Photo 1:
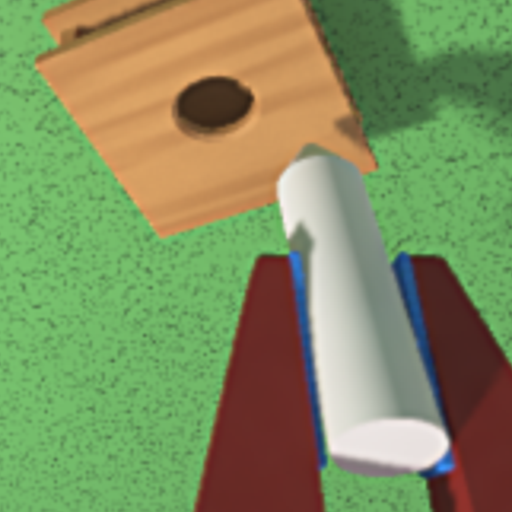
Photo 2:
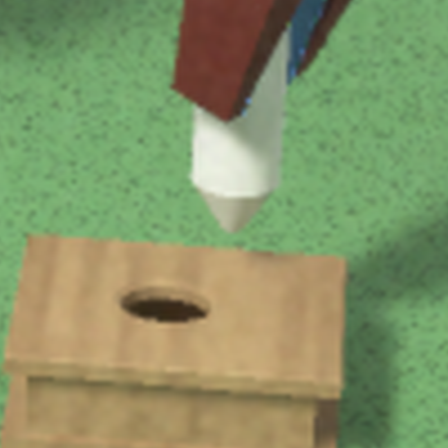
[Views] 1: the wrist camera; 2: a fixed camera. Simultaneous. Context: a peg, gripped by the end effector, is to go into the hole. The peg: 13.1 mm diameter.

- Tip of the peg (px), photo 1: (310, 149)
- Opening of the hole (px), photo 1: (216, 110)
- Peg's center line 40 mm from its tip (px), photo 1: (371, 382)
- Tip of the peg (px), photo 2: (232, 227)
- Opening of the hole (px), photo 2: (166, 300)
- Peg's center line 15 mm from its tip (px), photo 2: (238, 134)
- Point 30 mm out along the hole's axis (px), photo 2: (177, 111)
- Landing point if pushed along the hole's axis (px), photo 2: (229, 270)
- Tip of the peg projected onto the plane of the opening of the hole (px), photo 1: (303, 121)

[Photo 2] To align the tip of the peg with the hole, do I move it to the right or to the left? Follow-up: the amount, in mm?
Left, 9.0 mm

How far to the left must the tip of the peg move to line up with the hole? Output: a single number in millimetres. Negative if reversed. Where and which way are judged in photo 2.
9.0

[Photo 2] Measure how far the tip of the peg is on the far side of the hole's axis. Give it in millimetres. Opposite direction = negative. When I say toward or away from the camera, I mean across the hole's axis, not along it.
12.1

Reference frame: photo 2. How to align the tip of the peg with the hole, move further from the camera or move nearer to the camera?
Nearer
